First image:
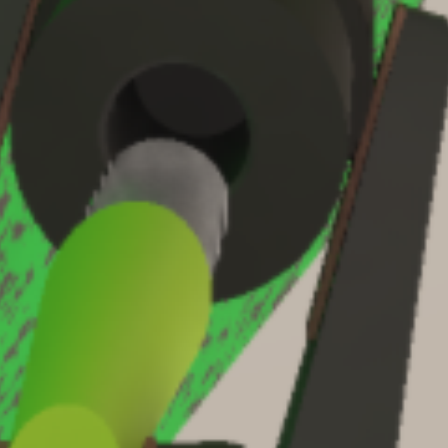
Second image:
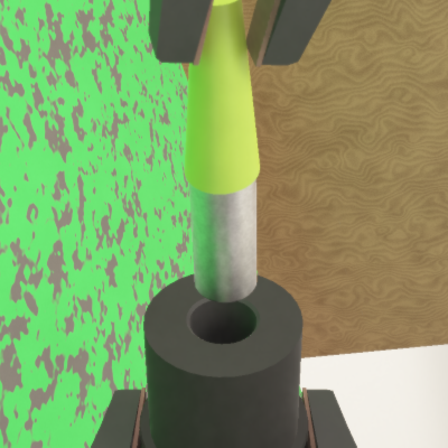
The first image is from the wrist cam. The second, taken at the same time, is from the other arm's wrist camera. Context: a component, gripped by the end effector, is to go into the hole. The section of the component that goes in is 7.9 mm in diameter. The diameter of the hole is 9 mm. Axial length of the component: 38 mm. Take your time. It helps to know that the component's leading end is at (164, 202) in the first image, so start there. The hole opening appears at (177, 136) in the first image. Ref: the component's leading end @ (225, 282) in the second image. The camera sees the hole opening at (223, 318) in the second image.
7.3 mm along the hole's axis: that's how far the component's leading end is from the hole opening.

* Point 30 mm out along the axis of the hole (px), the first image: (126, 296)
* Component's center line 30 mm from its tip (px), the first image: (87, 406)
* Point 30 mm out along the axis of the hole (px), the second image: (221, 113)
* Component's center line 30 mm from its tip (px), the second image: (218, 64)
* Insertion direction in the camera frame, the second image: [0.01, 0.91, 0.41]
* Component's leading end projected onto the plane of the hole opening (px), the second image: (226, 328)
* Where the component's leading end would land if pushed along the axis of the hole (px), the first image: (174, 168)

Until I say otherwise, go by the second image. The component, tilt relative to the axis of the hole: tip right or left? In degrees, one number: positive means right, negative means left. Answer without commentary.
+1

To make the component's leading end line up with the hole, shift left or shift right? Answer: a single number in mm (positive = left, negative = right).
+0.4

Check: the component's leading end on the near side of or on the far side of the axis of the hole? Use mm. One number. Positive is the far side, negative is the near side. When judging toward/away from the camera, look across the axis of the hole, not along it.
-1.9

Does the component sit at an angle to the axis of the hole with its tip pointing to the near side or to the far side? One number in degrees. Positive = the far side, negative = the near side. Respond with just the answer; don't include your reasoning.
+2

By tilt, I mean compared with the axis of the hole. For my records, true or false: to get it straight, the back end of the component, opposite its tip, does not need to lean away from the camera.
False
